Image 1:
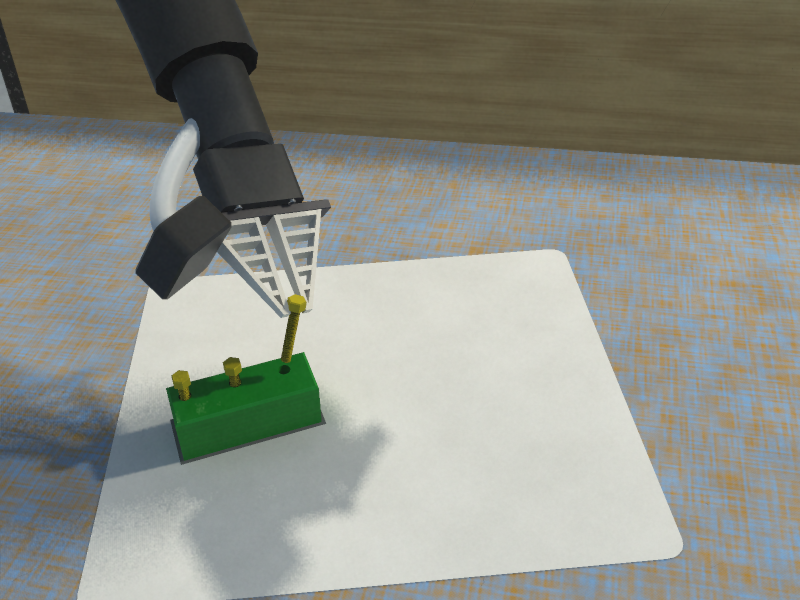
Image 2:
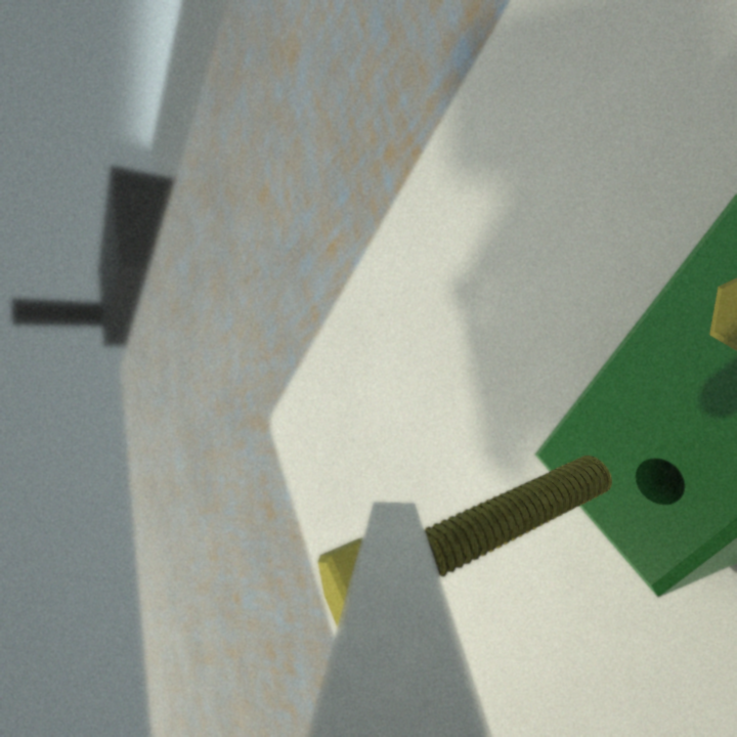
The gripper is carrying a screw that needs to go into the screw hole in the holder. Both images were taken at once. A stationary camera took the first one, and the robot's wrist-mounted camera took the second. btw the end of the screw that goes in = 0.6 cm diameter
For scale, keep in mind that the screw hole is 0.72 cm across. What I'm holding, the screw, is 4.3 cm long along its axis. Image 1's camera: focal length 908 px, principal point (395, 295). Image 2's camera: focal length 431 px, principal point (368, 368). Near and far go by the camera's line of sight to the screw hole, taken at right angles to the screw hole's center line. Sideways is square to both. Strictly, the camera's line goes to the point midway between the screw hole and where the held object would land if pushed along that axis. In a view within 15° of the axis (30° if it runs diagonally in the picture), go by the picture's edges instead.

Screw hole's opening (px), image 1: (284, 369)
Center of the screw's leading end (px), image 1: (285, 359)
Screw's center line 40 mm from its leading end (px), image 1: (296, 303)
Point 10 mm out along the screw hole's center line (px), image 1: (282, 358)
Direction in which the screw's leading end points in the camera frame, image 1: [-0.22, 0.82, 0.54]
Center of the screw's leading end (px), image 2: (594, 473)
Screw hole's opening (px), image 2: (659, 481)
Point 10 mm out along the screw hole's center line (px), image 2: (623, 487)
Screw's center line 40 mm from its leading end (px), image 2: (355, 589)
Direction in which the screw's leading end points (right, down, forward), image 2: [0.88, -0.22, 0.41]
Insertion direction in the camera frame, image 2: [0.86, 0.04, 0.50]
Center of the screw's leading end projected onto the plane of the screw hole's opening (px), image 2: (637, 467)
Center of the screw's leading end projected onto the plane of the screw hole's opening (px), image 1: (287, 373)
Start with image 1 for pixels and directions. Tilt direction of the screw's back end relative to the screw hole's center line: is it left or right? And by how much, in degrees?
Right, 14°
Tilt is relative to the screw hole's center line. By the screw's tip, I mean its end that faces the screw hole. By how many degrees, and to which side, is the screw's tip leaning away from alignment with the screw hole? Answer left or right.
14 degrees, left
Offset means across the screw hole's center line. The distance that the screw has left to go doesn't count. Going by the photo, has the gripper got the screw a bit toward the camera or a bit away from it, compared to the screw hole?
A bit toward the camera, 3.3 mm.
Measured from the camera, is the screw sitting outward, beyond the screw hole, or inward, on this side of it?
Inward
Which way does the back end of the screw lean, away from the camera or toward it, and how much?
Away from the camera, 8 degrees.
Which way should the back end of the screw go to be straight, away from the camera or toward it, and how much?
Toward the camera, 8 degrees.
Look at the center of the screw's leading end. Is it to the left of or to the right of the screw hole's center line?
Right
